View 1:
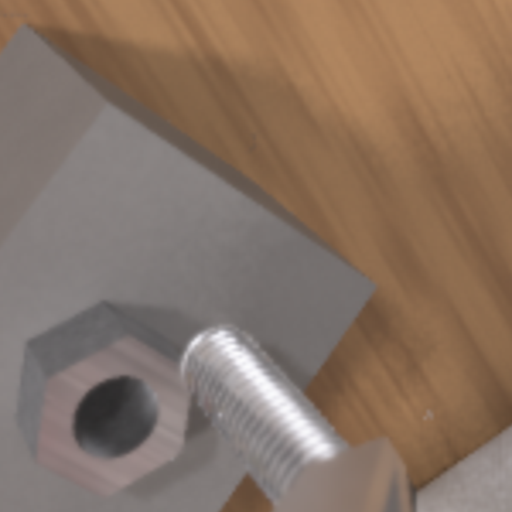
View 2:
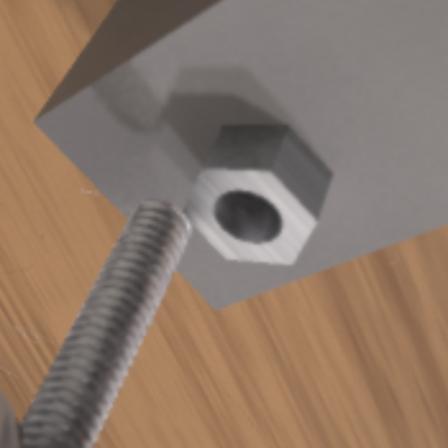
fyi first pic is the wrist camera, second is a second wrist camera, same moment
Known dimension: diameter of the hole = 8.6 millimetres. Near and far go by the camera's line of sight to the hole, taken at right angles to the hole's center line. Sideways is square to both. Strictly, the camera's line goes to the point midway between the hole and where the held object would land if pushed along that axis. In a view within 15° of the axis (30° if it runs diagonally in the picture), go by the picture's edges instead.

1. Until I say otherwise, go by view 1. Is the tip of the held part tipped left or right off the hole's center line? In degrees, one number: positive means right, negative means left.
0
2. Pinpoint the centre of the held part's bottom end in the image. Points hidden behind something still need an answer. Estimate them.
[217, 360]
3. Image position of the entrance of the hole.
[116, 417]
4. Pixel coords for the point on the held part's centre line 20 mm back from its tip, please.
[294, 455]
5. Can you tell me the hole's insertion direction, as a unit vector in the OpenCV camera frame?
[-0.45, -0.19, 0.87]
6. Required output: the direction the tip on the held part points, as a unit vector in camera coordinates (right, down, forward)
[-0.45, -0.19, 0.87]
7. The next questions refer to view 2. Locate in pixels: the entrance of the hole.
[247, 217]
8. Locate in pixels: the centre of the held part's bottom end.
[162, 221]
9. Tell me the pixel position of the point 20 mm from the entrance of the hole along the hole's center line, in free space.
[198, 338]
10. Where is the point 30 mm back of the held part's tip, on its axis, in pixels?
[70, 408]
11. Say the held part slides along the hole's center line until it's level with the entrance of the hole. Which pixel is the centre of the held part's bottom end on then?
[165, 215]
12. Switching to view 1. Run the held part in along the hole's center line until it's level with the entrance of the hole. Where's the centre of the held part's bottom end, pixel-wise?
[214, 356]
